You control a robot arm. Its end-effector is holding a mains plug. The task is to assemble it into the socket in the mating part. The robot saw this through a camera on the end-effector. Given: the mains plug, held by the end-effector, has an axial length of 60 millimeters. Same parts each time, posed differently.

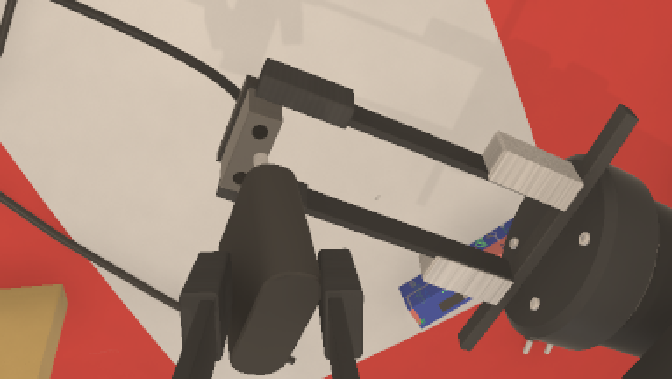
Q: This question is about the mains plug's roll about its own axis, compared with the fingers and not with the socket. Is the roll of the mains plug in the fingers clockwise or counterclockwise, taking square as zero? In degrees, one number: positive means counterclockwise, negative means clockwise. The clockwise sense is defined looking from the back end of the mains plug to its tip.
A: -21
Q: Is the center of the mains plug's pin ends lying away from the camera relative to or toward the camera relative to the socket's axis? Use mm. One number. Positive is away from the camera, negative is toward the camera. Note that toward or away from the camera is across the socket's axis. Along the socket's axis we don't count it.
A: -0.3
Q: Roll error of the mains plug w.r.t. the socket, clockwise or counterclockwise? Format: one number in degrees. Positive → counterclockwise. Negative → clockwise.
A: 1
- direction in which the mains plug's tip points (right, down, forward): [-0.17, -0.62, 0.77]

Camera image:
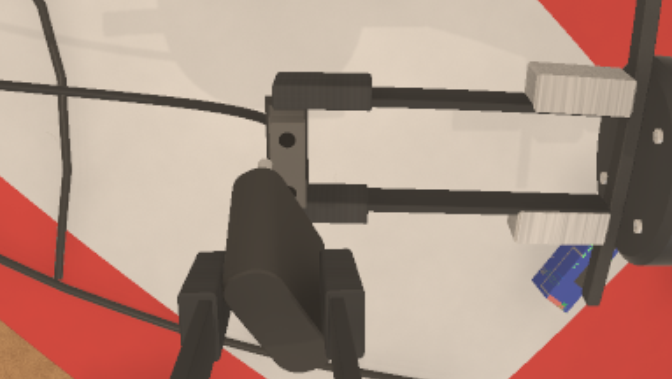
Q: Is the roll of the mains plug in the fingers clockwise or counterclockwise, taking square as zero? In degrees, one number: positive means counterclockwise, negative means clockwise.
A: 27
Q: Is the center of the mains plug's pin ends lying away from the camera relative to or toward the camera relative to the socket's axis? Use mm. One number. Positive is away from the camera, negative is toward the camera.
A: 1.1
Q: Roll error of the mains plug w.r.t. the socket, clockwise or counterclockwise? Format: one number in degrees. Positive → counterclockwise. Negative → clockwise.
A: 27
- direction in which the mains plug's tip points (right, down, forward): [-0.04, -0.58, 0.81]

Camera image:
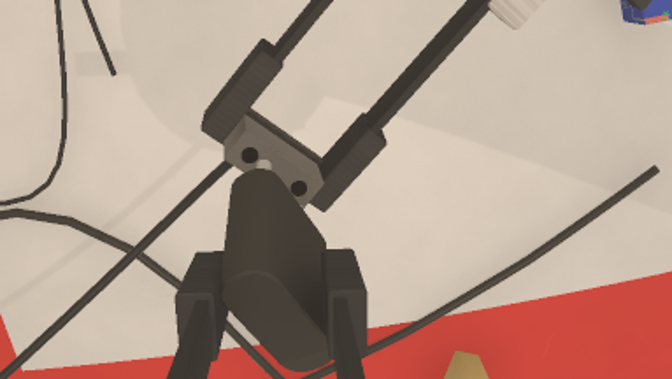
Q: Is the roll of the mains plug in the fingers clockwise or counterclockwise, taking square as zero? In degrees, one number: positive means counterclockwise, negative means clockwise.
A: 30
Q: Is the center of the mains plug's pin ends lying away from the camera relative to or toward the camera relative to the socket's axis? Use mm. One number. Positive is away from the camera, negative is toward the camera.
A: 4.5
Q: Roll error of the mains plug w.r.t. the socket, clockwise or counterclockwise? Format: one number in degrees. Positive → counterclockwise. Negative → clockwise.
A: -21
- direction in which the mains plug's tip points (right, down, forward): [-0.04, -0.58, 0.81]

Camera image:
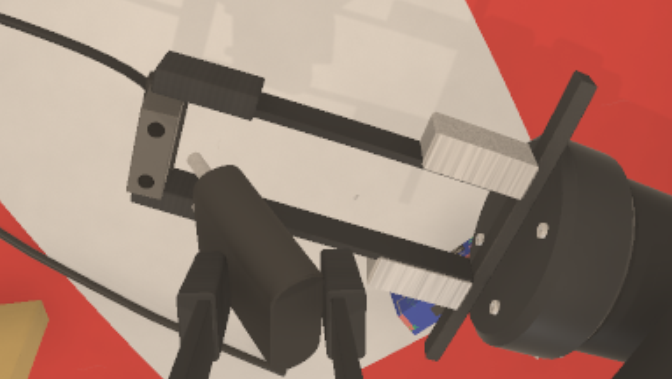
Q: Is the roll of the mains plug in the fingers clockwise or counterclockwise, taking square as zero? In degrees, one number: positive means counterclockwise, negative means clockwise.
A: -3
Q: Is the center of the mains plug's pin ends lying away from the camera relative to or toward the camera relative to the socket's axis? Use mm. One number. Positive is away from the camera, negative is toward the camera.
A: 0.2
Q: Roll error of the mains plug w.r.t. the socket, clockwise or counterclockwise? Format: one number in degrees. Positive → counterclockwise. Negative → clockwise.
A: 17
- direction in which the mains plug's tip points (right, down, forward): [-0.52, -0.62, 0.58]

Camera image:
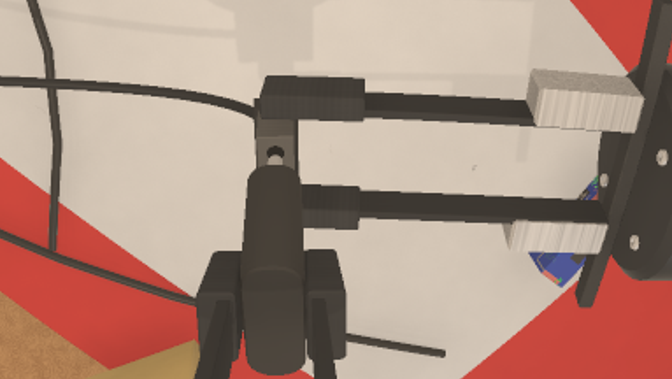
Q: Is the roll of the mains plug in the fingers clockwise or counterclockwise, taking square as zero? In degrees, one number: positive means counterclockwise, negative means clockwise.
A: 0
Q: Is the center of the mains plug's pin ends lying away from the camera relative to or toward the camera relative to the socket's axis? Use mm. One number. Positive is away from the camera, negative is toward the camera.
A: 0.0
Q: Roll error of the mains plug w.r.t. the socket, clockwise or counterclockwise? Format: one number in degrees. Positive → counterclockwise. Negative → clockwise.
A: 0
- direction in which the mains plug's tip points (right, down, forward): [-0.04, -0.58, 0.81]
